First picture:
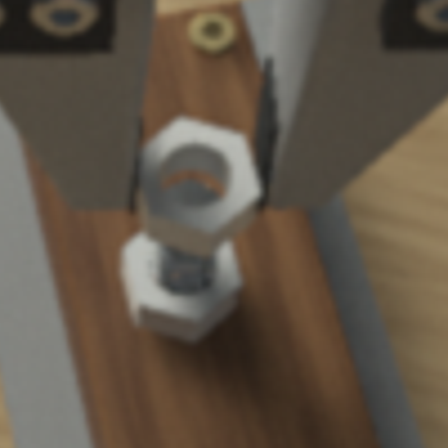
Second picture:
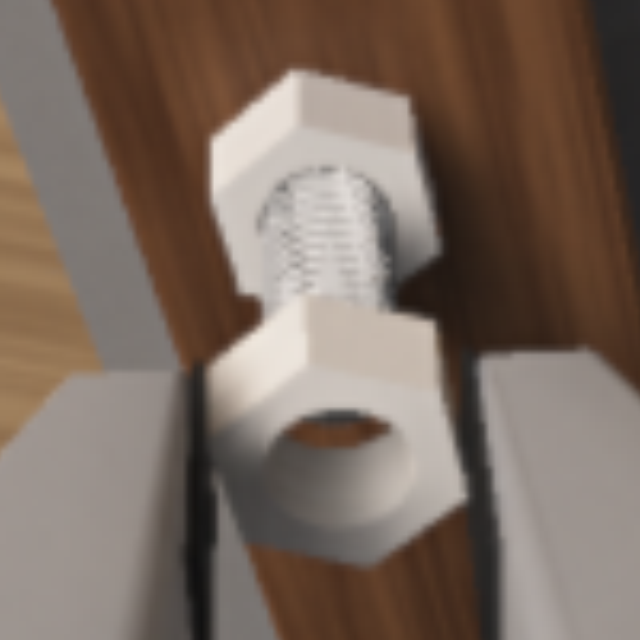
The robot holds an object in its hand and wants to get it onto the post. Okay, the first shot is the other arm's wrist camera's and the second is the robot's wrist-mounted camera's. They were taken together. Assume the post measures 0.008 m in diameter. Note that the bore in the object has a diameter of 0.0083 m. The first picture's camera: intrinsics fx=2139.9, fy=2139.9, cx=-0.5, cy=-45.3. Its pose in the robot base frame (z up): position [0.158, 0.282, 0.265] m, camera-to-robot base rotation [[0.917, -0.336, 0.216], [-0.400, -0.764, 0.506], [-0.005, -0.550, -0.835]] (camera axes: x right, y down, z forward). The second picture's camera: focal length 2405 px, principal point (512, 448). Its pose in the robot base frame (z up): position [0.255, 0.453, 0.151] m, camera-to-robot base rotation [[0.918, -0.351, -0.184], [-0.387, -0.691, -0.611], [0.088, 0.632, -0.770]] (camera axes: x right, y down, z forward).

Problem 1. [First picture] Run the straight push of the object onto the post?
Yes. It's lined up and straight, so slide it straight on.
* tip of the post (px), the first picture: (191, 208)
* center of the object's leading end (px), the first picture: (192, 202)
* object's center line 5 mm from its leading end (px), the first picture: (195, 182)
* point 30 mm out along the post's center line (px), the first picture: (211, 78)
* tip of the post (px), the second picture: (334, 375)
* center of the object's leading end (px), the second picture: (335, 392)
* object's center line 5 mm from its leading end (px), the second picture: (338, 448)
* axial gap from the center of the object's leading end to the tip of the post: 0.0016 m
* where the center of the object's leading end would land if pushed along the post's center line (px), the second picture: (334, 375)
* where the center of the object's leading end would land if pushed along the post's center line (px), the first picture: (191, 208)
